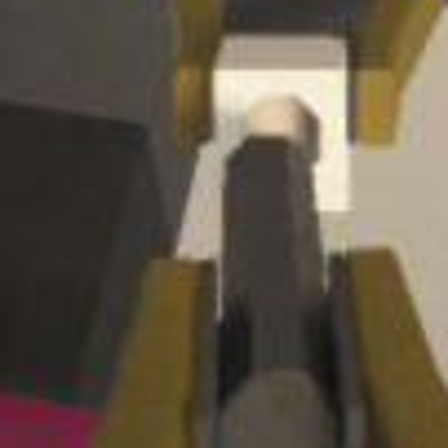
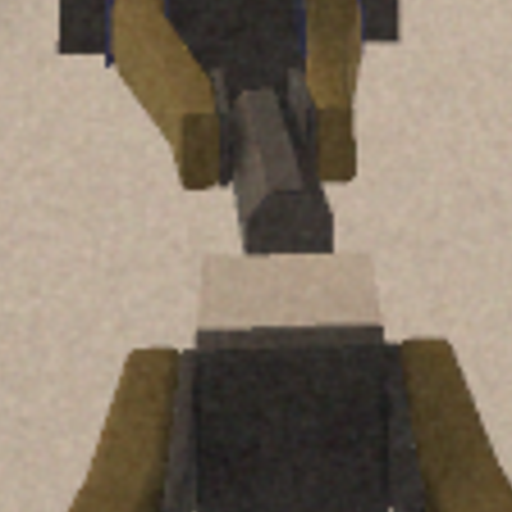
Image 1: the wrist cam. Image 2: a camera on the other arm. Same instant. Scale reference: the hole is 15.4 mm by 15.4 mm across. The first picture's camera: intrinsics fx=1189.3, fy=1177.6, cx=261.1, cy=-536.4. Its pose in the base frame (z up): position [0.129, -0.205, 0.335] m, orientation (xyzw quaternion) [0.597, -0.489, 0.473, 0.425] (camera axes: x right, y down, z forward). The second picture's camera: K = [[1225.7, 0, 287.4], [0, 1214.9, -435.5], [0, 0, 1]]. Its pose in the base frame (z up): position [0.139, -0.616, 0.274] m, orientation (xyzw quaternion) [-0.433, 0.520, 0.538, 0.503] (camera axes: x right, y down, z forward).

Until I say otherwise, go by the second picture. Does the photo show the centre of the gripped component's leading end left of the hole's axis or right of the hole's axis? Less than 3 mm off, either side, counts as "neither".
neither
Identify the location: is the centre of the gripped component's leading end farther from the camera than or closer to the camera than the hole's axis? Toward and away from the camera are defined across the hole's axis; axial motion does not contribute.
Closer
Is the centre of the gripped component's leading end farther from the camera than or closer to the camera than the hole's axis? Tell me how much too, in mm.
Closer, 2.9 mm
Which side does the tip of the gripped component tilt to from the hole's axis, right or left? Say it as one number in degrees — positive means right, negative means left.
+5
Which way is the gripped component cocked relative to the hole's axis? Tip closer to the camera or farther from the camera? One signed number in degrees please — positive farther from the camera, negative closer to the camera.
-4
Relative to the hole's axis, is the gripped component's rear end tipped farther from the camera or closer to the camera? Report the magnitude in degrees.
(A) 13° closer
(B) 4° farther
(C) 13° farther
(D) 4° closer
B
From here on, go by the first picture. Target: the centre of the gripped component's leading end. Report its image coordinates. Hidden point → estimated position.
(268, 177)
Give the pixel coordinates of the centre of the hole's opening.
(280, 138)
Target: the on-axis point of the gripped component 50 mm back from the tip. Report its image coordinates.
(276, 388)
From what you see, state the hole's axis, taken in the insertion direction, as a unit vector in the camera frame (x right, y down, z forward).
[0.08, 0.16, 0.98]
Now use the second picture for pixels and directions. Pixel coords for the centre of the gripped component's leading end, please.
(289, 238)
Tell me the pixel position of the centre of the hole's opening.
(289, 340)
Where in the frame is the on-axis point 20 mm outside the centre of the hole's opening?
(287, 268)
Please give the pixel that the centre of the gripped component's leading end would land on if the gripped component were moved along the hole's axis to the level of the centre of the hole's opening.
(291, 318)
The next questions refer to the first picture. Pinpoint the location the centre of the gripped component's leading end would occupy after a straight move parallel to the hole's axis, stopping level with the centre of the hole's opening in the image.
(277, 121)
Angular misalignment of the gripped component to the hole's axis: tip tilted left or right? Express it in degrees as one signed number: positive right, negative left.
-6
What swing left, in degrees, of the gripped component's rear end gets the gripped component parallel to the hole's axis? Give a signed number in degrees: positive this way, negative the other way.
+6
